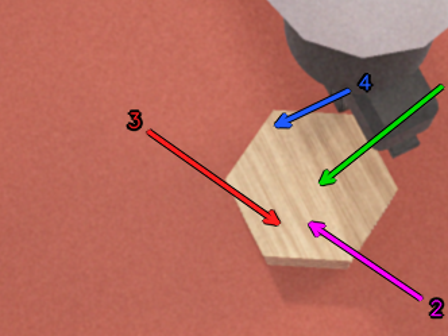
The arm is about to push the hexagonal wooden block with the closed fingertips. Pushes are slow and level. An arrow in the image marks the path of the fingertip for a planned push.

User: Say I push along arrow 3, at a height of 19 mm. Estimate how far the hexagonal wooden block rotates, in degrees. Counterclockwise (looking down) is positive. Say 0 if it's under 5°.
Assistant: 34
